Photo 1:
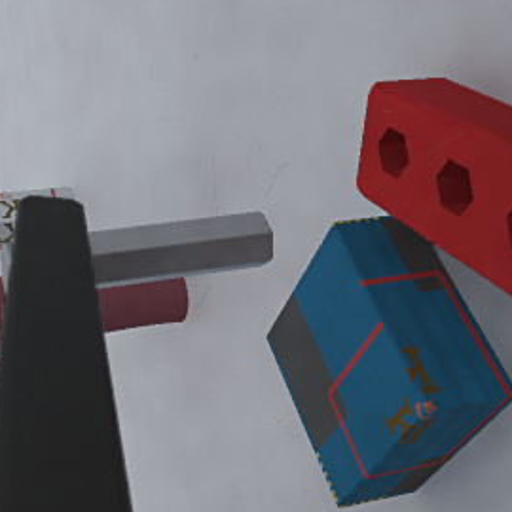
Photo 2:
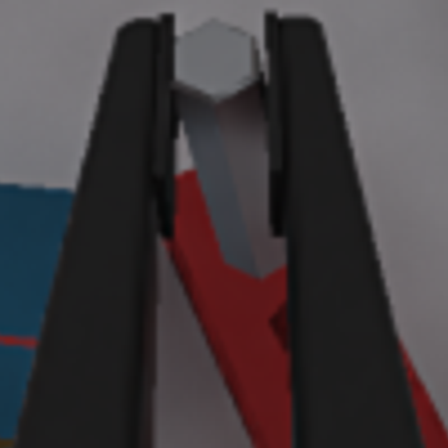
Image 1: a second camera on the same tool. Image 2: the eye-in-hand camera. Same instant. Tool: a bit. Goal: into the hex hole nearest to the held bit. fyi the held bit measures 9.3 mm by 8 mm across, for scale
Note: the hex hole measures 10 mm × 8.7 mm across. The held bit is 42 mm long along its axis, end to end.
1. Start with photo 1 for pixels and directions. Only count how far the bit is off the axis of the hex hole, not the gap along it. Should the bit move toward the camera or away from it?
toward

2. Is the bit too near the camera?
No

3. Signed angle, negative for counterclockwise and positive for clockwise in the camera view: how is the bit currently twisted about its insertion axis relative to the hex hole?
22°

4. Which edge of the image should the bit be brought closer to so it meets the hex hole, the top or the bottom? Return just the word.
top

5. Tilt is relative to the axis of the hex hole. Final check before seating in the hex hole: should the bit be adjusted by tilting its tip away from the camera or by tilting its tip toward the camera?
It should be adjusted by tilting its tip 4° away from the camera.

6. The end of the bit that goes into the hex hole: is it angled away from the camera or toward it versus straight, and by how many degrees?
Toward the camera, 4°

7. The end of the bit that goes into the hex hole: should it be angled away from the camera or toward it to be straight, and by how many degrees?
Away from the camera, 4°
